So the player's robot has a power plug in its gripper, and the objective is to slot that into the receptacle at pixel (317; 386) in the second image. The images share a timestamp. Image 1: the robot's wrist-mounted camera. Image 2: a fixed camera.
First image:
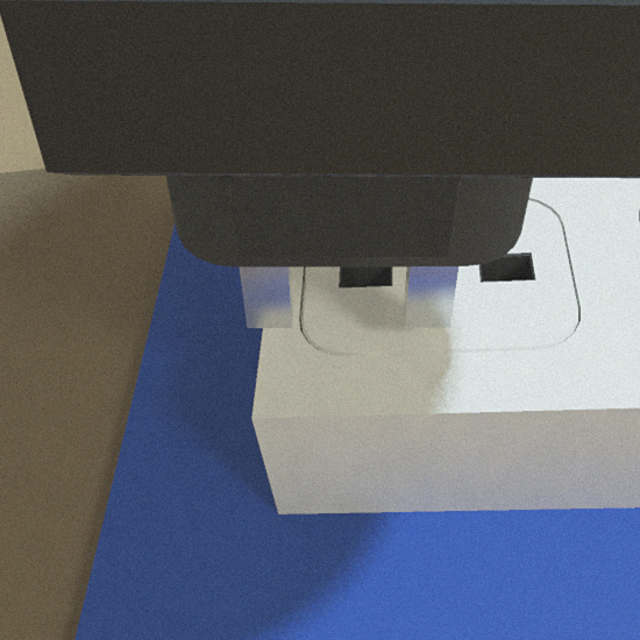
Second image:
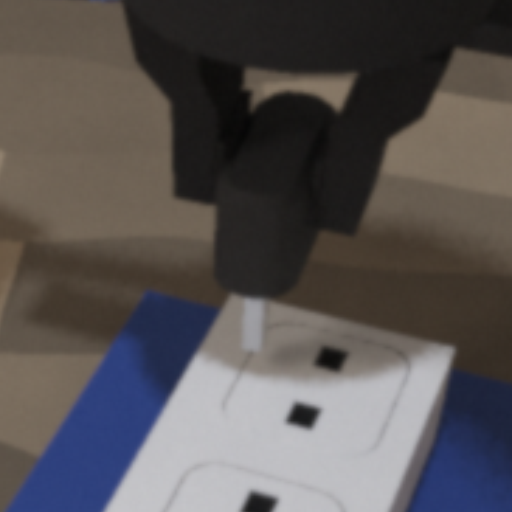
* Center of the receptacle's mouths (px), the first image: (435, 270)
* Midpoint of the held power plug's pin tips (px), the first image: (348, 319)
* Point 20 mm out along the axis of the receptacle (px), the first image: (433, 170)
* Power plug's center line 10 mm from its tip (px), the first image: (348, 271)
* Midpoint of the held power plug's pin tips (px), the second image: (268, 312)
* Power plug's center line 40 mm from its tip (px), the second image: (277, 163)
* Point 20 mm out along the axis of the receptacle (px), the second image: (331, 311)
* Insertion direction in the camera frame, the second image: [0.00, 0.76, 0.65]
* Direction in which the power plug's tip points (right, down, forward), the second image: [0.08, 0.72, 0.69]
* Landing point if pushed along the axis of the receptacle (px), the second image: (264, 336)
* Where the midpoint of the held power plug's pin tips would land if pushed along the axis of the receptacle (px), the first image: (352, 349)
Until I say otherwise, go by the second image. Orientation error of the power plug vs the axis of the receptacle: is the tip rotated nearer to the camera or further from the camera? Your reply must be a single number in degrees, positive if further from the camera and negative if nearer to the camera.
4.7
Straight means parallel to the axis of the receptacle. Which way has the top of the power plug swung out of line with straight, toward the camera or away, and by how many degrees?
Toward the camera, 4.7°
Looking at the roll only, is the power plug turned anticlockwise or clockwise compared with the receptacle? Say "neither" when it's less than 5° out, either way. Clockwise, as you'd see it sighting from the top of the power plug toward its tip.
neither
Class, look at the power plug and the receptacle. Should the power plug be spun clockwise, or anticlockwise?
clockwise
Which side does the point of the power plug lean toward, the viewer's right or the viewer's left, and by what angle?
The viewer's right, 3.9°
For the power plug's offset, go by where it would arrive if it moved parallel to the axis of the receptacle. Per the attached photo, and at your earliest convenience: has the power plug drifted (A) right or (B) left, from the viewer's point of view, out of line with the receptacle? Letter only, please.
B
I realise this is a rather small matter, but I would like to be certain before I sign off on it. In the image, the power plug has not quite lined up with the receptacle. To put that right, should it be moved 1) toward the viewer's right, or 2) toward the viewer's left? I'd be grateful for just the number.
1
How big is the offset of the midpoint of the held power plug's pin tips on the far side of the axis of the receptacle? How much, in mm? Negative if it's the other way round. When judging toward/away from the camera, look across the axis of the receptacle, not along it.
15.4
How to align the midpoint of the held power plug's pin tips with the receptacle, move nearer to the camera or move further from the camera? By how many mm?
Nearer, 15.4 mm
